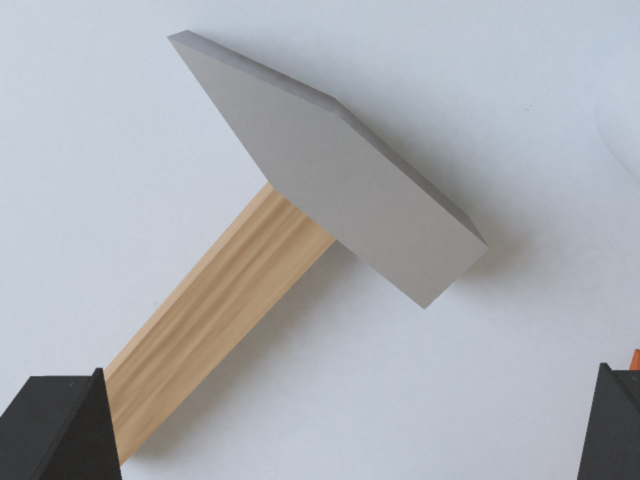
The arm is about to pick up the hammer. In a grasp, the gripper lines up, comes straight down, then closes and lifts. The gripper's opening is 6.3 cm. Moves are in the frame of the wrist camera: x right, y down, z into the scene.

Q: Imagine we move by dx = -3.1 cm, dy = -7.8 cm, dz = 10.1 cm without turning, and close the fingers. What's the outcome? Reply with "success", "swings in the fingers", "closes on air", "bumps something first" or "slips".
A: swings in the fingers

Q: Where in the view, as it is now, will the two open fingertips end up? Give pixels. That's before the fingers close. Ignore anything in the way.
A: (126, 66) and (336, 64)
